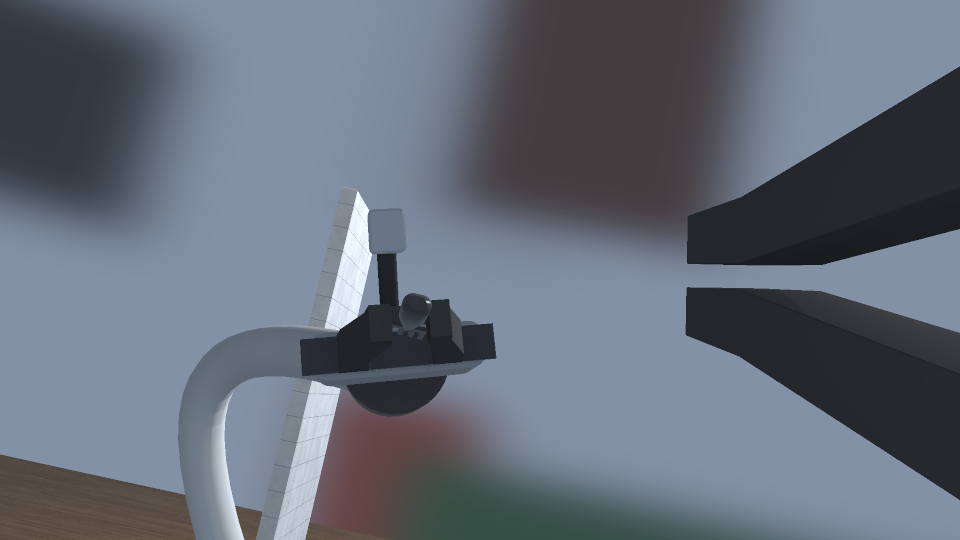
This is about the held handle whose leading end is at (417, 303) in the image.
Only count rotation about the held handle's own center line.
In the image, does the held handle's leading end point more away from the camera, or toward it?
Toward
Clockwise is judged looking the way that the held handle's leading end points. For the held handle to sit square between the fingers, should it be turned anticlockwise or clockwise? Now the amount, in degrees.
Clockwise, 17.3°
